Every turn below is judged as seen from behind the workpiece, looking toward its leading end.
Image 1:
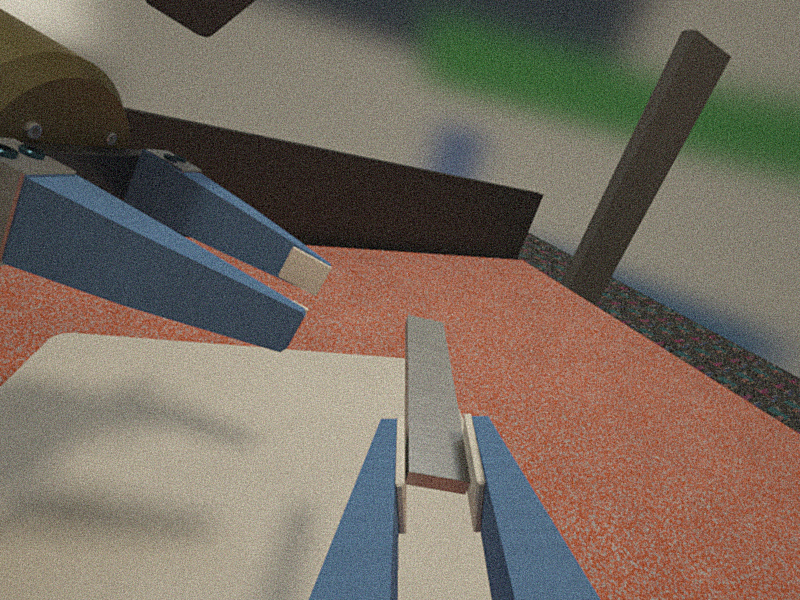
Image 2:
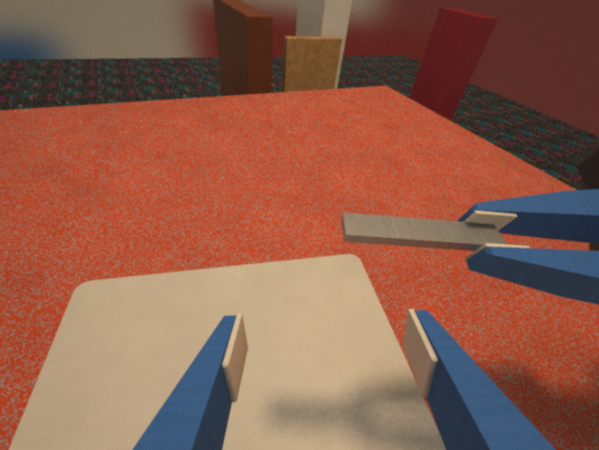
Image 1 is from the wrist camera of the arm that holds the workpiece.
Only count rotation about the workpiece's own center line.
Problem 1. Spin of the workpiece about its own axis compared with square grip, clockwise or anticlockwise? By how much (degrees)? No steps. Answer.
clockwise, 16°
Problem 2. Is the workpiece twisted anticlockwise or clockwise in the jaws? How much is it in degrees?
clockwise, 16°
